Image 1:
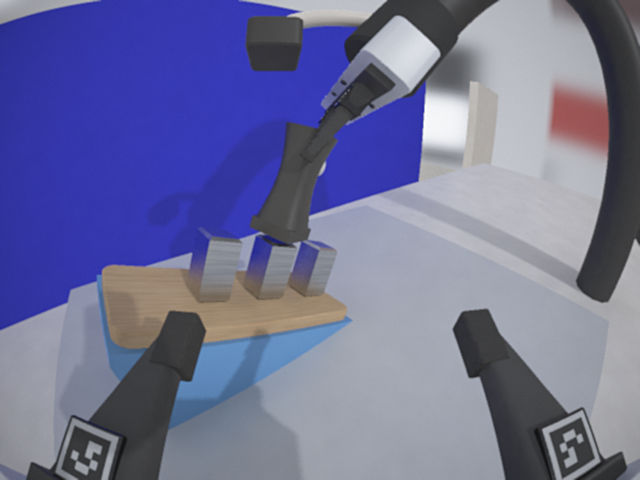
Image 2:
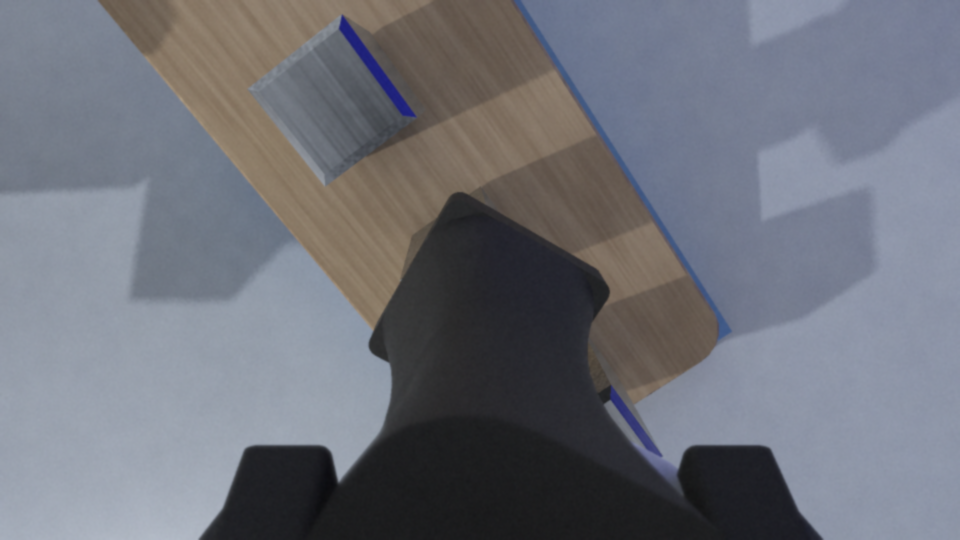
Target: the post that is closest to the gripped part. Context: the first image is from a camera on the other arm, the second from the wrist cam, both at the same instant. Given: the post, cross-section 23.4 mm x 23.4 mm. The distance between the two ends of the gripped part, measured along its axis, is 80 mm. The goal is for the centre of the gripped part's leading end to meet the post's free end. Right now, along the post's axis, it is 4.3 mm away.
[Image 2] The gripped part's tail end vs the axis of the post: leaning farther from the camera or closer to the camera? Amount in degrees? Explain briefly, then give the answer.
If it were straight, the gripped part would be seen about 20° from end-on
It's seen about 20° from end-on
Its tail end leans 20 - 20 = 0°
Answer: 0 degrees
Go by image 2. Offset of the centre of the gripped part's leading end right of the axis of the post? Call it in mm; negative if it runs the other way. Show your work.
Leading end at [487, 303], post at [476, 294]
Gap along the axis ≈ 4.3 mm
Pushed straight on, it lands at [486, 296]
Its miss has a component of 9.0 px right
Scale that way ≈ 4.7 px/mm
Offset = 9.0 / 4.7 = 1.9 mm
Answer: 1.9
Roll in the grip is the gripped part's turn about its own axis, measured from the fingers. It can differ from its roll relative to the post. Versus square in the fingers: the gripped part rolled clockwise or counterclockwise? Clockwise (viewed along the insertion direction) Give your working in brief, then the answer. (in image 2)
Across its leading end, its midline runs from [411, 261] to [559, 343]
Square in the fingers, that would run from [401, 303] to [572, 303]
So it's rolled about 30° clockwise
Answer: clockwise
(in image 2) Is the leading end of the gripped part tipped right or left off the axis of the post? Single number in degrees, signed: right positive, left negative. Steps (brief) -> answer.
Leading end at [487, 303]
50 mm back along its center line: [491, 436]
If it were straight, that would be at [507, 432]
The difference has a component of 16.3 px left
At about 7.73 px/mm, that's 16.3 / 7.73 = 2.1 mm
Its tail end leans asin(2.1 / 50) = 2° that way, so its leading end points right
Answer: 2
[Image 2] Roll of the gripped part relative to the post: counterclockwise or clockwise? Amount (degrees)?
counterclockwise, 24 degrees
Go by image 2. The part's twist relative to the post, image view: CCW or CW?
CCW
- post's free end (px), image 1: [277, 239]
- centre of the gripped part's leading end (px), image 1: [279, 233]
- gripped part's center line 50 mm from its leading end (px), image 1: [299, 169]
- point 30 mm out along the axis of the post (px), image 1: [288, 201]
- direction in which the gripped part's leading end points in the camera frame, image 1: [-0.31, 0.93, 0.20]
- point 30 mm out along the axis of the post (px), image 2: [483, 352]
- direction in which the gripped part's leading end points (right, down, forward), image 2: [0.00, -0.29, 0.96]
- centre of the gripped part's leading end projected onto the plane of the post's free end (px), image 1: [277, 239]
